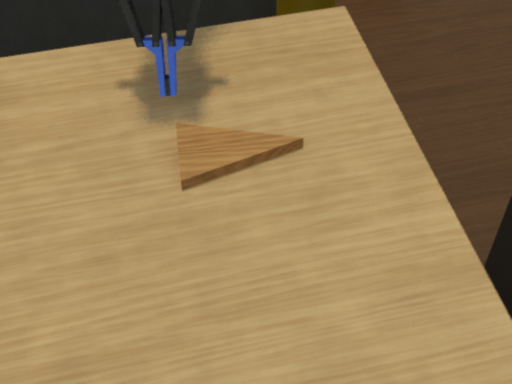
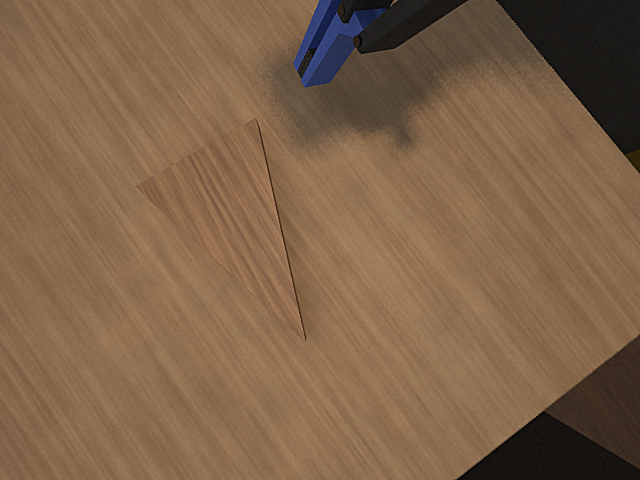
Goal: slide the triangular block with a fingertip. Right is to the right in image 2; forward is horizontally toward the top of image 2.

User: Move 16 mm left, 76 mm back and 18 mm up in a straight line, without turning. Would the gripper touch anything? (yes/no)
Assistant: no
